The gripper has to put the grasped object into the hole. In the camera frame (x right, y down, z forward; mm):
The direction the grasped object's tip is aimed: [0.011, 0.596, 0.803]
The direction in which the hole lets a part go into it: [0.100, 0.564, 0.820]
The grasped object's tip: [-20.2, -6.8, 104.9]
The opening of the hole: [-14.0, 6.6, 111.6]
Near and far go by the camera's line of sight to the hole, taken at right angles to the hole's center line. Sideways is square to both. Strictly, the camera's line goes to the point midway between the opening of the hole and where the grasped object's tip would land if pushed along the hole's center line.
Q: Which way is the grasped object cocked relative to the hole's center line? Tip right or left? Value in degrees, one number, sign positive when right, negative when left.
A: -6
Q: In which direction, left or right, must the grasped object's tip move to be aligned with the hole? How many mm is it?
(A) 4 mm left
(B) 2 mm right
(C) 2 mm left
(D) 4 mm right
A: B
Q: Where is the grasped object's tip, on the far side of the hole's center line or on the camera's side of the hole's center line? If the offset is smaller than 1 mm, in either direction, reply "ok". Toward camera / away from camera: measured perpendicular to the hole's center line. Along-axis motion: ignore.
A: far side
